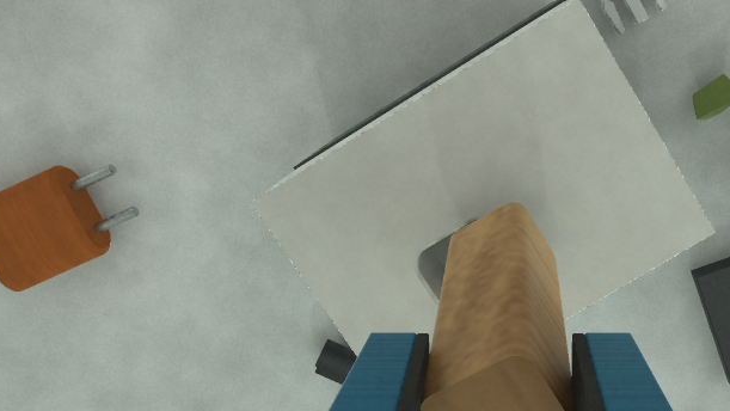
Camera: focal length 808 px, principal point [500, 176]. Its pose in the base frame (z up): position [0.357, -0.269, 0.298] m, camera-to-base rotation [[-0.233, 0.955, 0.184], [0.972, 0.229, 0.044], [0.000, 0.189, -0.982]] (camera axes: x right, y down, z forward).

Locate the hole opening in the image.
[471, 273]

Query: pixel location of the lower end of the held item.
[503, 252]

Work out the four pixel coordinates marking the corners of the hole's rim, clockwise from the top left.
[410, 259], [485, 213], [532, 286], [457, 330]

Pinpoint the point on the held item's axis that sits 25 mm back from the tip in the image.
[502, 295]

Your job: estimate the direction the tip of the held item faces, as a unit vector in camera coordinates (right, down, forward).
[0.01, -0.31, 0.95]

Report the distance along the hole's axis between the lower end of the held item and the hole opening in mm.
8.3 mm

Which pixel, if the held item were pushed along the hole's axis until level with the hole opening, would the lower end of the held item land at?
[503, 243]

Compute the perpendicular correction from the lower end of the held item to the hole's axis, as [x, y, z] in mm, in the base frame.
[10.2, -6.5, 0.0]

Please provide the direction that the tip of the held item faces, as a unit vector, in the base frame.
[-0.13, -0.02, -0.99]

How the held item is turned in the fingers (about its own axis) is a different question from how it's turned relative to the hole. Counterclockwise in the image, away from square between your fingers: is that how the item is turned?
Yes

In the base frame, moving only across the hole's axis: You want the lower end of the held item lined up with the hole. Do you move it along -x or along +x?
+x

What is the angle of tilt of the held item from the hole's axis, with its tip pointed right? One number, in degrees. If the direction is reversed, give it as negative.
0

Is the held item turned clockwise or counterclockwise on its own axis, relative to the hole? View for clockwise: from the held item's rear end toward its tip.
Clockwise

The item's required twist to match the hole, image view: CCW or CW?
CCW

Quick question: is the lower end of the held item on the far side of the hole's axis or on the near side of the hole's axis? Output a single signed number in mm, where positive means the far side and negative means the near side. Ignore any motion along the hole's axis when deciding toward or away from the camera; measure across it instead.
-8.9

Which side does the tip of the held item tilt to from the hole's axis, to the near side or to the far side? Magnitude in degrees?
Near side, 7 degrees

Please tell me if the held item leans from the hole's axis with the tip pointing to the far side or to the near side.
Near side

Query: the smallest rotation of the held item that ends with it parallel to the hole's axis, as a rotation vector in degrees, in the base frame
[1, -7, 0]
